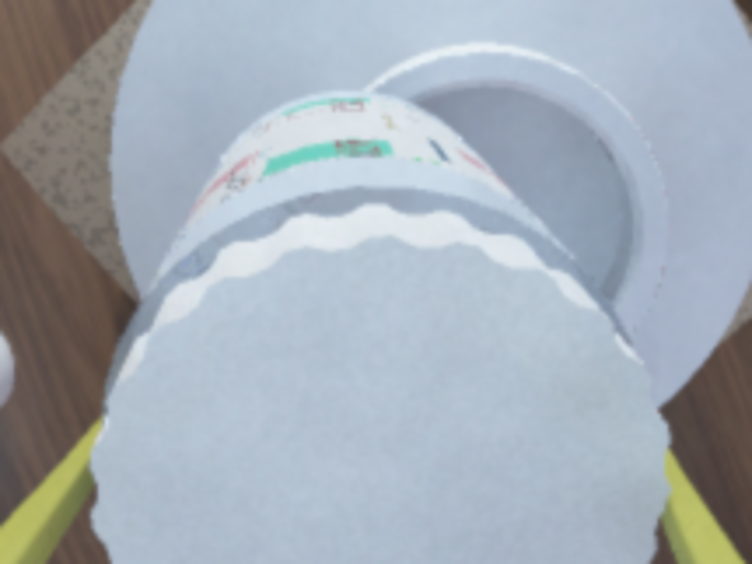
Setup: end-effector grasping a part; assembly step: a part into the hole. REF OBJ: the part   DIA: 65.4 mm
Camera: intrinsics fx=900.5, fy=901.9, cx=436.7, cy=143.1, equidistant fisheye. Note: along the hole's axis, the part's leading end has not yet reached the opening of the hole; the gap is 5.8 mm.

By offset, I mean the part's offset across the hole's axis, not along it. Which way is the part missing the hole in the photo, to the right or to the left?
It's missing it to the left.
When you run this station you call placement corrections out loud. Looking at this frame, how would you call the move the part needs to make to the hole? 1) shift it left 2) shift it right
2
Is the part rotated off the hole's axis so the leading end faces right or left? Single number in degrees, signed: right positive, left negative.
-7
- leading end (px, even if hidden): [349, 240]
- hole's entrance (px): [485, 239]
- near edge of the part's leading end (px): [357, 99]
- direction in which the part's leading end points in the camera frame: [-0.13, -0.17, 0.98]
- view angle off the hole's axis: 16°
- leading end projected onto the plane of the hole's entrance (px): [351, 232]
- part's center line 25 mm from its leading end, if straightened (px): [336, 276]
